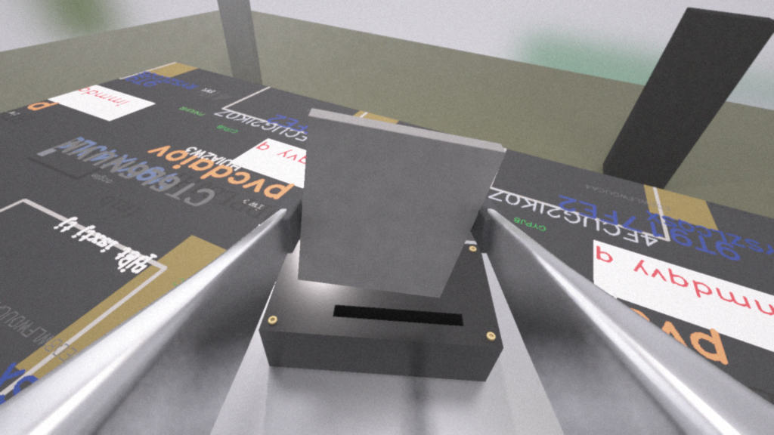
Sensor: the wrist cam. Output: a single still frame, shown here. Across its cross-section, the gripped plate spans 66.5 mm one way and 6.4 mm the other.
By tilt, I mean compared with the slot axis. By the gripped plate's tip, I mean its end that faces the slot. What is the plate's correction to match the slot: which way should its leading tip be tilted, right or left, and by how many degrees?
Right, 7 degrees
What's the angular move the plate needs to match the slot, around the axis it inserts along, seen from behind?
2 degrees clockwise
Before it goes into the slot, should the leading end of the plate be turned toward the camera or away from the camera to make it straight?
away
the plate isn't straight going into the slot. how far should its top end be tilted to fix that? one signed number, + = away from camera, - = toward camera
-2°
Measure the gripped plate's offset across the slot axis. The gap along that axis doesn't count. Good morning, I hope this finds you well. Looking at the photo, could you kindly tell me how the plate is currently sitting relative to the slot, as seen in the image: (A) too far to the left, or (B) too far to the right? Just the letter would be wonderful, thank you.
A
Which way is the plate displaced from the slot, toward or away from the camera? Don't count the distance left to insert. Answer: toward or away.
toward
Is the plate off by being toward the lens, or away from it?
Toward the lens, 2.4 mm.
